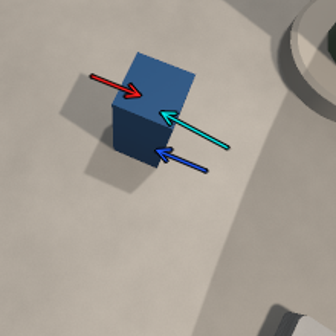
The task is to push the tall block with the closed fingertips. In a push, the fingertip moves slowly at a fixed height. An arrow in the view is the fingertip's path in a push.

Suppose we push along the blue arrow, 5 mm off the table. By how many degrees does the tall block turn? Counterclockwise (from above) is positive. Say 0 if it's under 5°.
-24
